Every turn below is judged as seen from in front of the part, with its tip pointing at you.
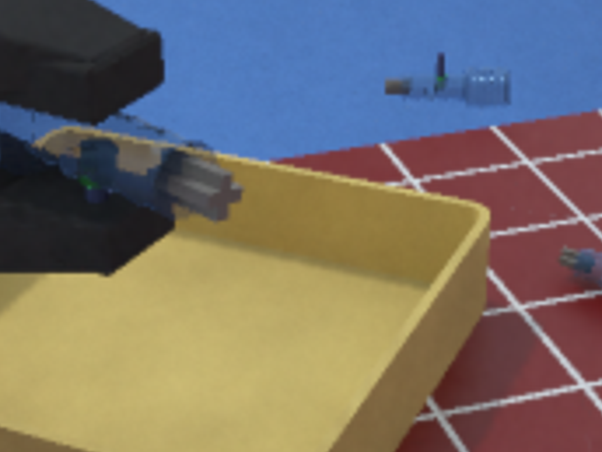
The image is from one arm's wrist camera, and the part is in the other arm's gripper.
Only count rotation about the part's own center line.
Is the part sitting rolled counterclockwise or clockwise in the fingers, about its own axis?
Clockwise
